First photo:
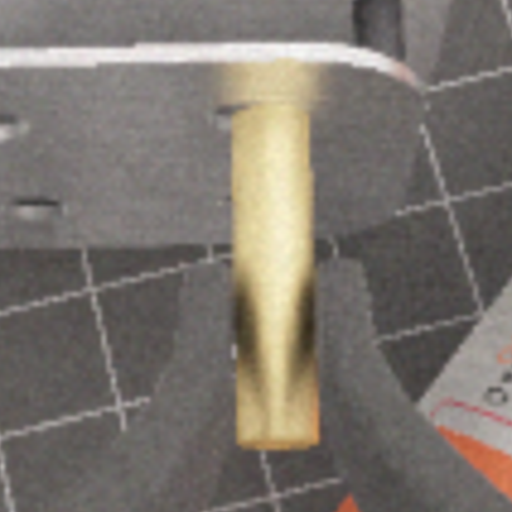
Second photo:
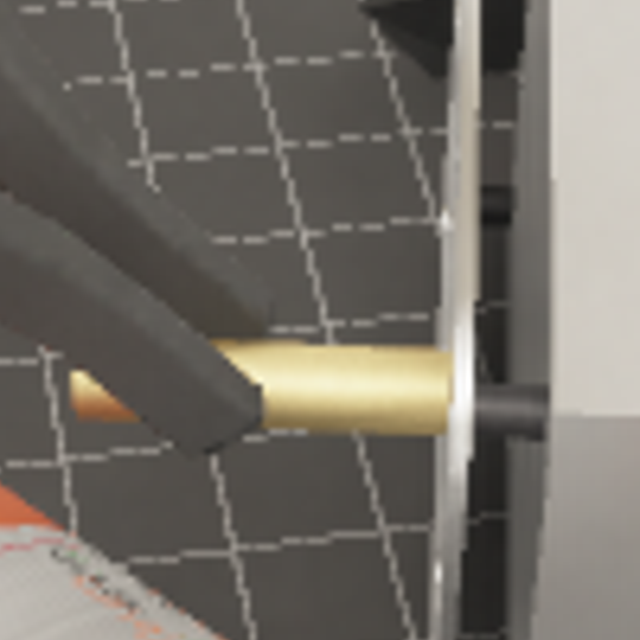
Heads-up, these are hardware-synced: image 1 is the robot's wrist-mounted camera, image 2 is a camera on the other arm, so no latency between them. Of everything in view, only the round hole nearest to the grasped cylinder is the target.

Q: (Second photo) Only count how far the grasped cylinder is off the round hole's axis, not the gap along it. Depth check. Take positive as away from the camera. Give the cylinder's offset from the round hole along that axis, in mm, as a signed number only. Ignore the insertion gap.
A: -1.8
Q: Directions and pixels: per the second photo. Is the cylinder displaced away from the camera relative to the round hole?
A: No
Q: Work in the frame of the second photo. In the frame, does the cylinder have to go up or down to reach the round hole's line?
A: It has to go up in the frame.
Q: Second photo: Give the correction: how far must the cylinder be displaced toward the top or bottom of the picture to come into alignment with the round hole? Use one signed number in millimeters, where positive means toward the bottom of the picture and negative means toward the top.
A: -1.5 mm
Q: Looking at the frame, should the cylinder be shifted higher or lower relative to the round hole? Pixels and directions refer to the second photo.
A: Higher
